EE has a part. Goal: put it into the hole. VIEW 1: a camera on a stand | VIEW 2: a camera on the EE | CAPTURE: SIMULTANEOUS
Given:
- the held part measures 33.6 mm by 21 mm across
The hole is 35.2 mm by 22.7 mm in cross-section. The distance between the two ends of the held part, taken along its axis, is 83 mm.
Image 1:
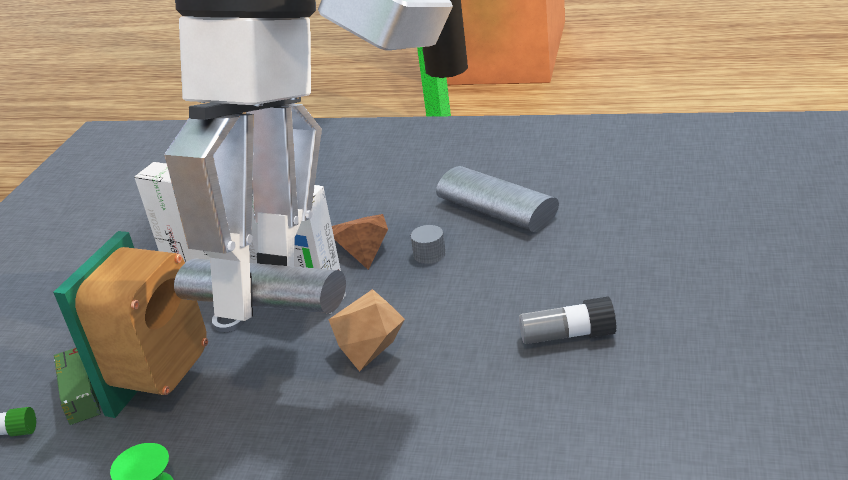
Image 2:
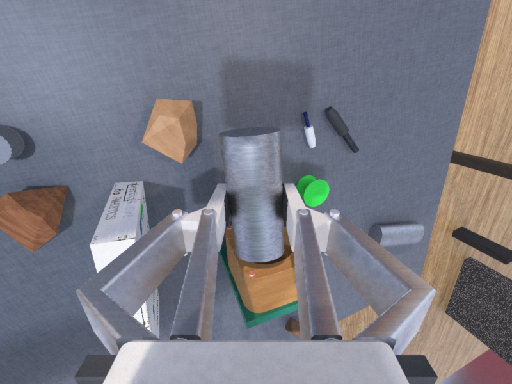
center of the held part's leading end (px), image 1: (191, 278)
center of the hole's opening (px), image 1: (164, 303)
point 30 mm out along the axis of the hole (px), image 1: (211, 310)
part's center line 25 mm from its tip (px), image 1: (232, 282)
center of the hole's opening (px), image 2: (270, 252)
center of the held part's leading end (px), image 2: (260, 251)
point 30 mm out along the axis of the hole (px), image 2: (270, 219)
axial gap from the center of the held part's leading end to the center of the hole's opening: 12 mm
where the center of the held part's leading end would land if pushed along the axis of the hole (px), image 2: (260, 265)
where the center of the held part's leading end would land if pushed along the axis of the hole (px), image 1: (171, 276)
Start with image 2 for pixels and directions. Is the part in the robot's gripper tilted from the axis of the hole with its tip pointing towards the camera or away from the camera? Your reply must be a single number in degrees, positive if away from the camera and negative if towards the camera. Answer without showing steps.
1
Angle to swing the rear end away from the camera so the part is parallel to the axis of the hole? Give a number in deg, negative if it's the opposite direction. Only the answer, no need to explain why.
1
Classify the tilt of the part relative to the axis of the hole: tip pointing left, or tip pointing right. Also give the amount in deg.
3° right
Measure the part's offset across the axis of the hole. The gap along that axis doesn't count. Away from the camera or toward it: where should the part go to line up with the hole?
Away from it
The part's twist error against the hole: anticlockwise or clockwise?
The twist error is clockwise.
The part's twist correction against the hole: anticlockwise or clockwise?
The twist correction is anticlockwise.
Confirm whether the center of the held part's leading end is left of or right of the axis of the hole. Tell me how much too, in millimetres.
8 mm left
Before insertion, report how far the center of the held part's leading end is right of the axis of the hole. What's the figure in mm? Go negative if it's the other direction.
-8
